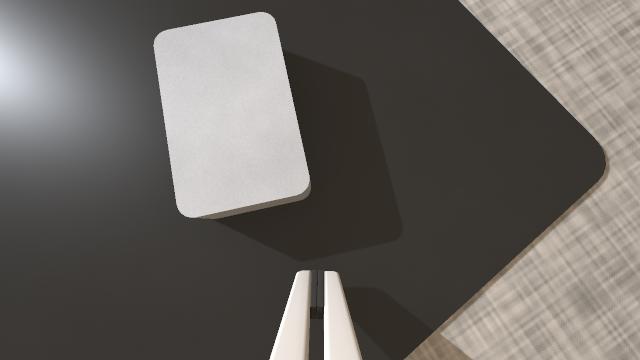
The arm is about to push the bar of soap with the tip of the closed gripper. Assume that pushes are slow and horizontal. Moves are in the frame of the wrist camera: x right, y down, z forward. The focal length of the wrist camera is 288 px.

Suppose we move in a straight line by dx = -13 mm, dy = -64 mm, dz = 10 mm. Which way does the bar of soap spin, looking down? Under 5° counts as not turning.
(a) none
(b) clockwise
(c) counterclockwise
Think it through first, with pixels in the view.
The push goes from (317, 276) to (290, 133).
In the view, it goes mostly up.
The center of mass is at (237, 119).
The push's line passes right of the center of mass.
Pushing up, right of the center of mass, turns it counterclockwise.
Answer: c

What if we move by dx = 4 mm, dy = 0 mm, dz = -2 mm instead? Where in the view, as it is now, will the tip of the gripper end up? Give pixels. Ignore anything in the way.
(327, 276)
